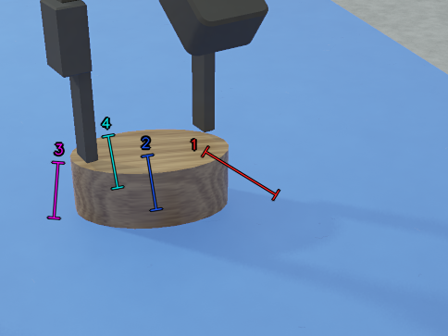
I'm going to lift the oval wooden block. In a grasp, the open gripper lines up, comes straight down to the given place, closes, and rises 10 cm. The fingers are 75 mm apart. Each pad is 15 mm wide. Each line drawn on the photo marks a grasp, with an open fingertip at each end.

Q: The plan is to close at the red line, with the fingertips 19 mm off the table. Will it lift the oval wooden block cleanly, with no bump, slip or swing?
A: No
